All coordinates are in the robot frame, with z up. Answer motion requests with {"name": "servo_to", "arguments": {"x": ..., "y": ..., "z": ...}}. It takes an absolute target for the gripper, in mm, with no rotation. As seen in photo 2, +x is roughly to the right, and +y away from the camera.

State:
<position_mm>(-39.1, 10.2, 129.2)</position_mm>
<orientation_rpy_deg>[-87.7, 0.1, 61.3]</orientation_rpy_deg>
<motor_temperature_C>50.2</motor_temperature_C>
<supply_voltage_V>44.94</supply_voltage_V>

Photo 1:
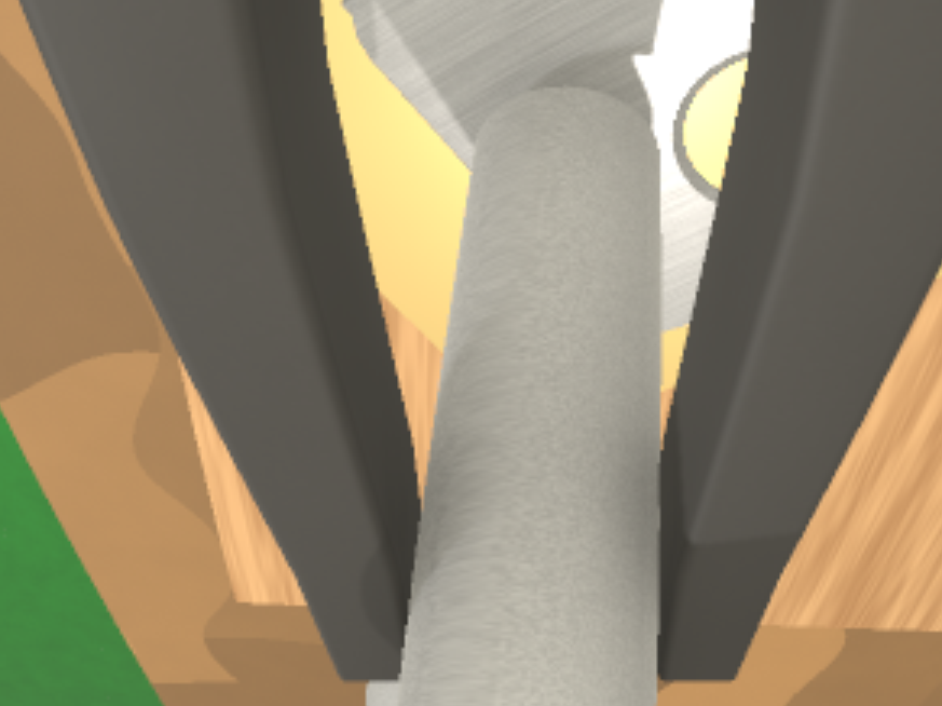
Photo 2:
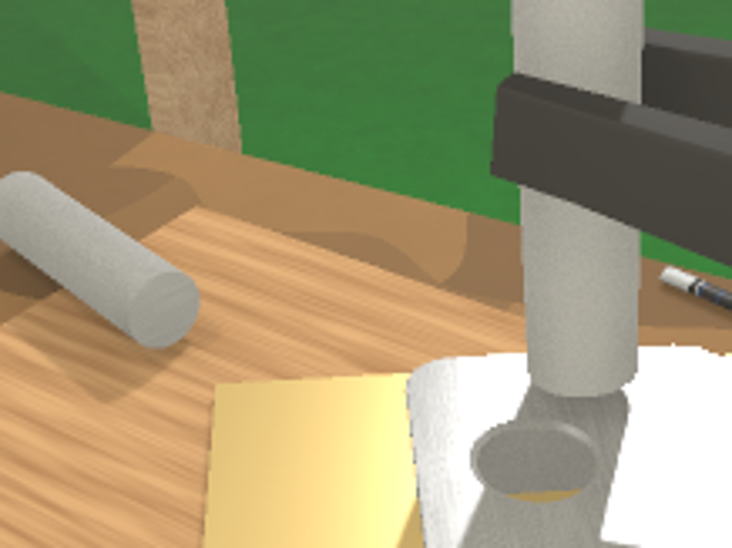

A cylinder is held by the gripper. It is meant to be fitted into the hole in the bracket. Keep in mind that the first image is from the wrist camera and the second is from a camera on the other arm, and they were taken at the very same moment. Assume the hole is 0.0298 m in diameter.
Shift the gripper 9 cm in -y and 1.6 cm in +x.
{"name": "servo_to", "arguments": {"x": -23.1, "y": -79.8, "z": 129.2}}
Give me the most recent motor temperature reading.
50.2 C
